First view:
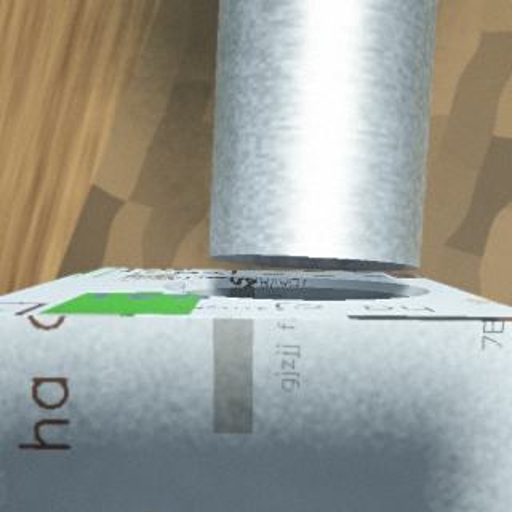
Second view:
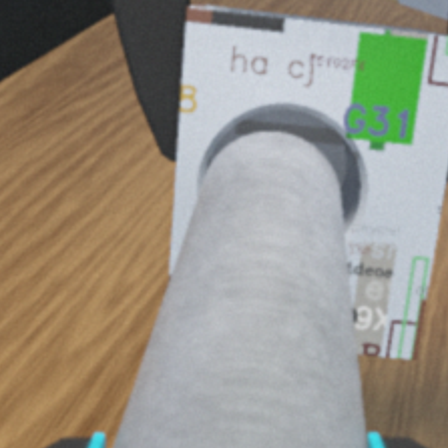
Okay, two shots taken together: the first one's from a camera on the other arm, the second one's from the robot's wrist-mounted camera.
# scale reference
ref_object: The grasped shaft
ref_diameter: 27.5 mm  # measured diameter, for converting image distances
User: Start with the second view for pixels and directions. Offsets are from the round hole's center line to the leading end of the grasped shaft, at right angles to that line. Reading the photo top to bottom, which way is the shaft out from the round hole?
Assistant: Toward the bottom

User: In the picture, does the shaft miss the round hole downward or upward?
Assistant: It misses downward in the picture.

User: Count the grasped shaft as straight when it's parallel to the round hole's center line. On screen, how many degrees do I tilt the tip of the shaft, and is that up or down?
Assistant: 6°, down

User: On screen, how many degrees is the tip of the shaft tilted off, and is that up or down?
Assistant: 6°, up

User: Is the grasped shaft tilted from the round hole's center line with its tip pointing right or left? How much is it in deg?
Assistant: Right, 3°
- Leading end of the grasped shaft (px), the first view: x=313, y=263
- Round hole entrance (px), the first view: x=296, y=287
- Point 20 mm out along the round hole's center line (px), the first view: x=299, y=125
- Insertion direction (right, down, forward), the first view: [-0.02, 0.98, 0.21]
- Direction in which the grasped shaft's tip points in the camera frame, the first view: [-0.05, 0.99, 0.10]
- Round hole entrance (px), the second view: x=282, y=190
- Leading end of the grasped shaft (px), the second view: x=270, y=200
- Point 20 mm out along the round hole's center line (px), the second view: x=285, y=212
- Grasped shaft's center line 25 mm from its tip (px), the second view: x=266, y=244
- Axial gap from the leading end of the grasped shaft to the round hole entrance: 2.9 mm
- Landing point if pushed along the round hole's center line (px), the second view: x=270, y=197
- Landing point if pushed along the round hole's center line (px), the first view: x=313, y=286

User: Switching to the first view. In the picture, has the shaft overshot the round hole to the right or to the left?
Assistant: It has overshot to the right.
